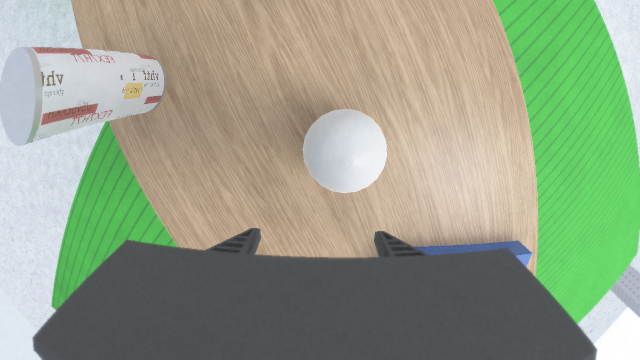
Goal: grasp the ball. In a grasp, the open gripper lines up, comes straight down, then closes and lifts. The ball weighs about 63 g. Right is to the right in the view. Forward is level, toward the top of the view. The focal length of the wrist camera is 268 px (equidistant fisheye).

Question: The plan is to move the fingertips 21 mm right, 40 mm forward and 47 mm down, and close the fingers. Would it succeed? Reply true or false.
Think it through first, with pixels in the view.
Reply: Open fingertips: [302, 145] and [395, 148]
Their height above the table: 36 mm
Way in: clear.
The fingers overlap it by 22 mm from their tips.
Width at the pads: 55 mm
Once gripped, the pads press on it about 15° from head-on.
Weight: about 63 g
Center of mass: [344, 150], 4 mm horizontally from the middle of where it's gripped
The pads can hold that.
Answer: true

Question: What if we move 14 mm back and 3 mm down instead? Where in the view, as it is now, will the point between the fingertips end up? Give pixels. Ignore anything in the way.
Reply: [318, 253]

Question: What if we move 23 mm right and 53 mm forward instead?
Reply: [365, 140]

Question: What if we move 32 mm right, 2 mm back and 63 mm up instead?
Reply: [401, 321]

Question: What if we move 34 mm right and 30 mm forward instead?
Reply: [382, 184]
